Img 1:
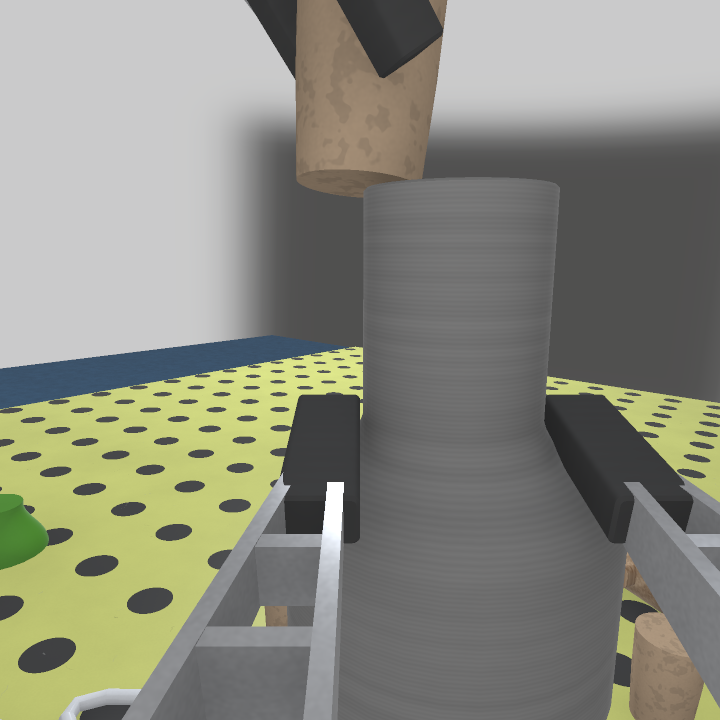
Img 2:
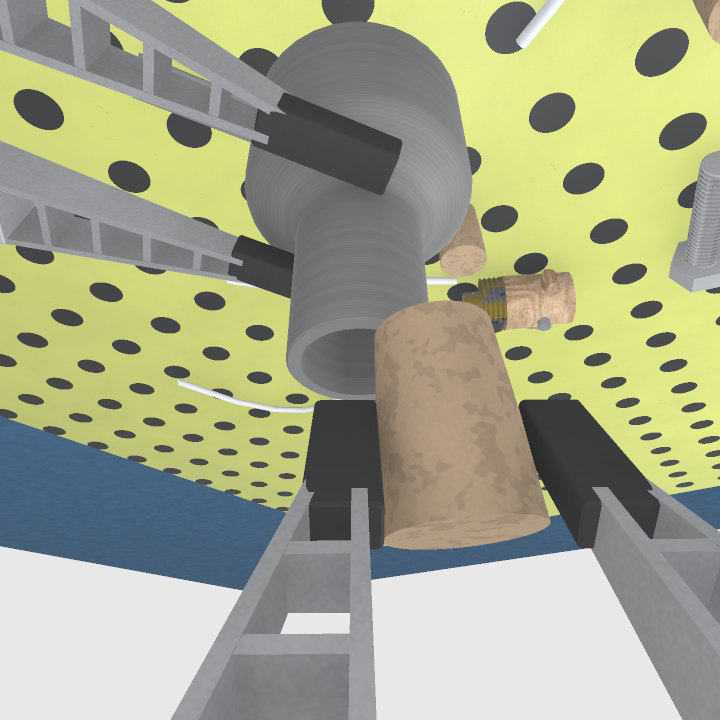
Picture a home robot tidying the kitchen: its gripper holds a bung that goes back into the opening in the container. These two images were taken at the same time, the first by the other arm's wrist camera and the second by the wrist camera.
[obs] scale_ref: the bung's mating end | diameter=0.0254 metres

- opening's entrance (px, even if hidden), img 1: [458, 188]
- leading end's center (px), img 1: [358, 185]
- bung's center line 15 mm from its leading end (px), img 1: [364, 100]
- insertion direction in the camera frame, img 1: [0.00, 0.98, 0.20]
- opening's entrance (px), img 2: [360, 364]
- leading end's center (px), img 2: [432, 333]
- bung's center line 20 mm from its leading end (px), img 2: [448, 430]
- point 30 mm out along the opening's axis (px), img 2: [361, 499]
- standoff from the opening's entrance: 1.6 mm
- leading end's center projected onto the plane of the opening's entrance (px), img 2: [431, 327]
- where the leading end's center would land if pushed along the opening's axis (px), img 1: [358, 194]

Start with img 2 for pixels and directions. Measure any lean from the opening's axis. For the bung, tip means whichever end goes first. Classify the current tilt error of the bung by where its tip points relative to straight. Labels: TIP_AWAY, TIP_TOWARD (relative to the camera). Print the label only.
TIP_TOWARD

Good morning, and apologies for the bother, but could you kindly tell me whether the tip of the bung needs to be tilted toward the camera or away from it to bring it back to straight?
Away

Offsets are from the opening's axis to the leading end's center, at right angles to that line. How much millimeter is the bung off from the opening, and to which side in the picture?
15.1 mm to the right

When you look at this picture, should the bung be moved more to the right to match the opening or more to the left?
left

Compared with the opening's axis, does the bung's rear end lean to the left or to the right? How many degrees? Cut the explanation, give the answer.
4° right

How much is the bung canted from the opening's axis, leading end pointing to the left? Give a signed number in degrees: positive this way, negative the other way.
4

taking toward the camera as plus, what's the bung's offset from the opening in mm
+11.9 mm

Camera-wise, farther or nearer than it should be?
Nearer

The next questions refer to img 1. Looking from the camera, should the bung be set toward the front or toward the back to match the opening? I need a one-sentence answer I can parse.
It should be set toward the front.

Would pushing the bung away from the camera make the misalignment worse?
Yes
